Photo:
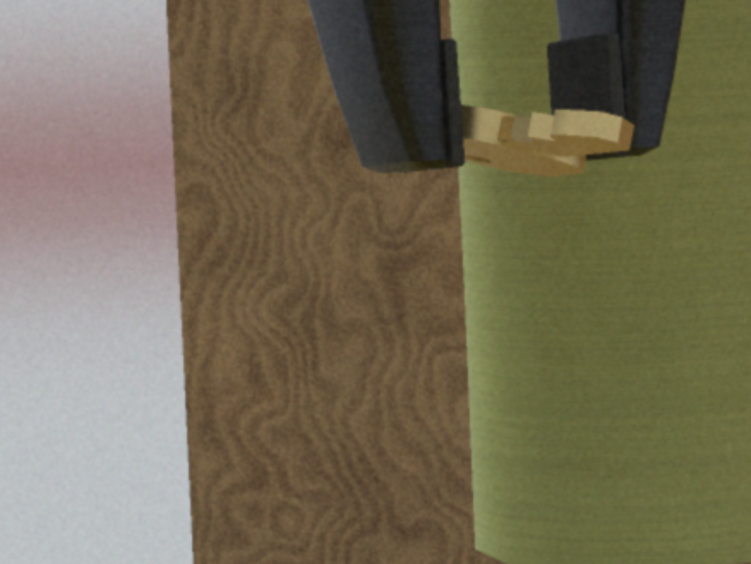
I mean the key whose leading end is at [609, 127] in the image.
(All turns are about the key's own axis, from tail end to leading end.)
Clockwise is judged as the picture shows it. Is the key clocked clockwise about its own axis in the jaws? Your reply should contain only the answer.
Yes
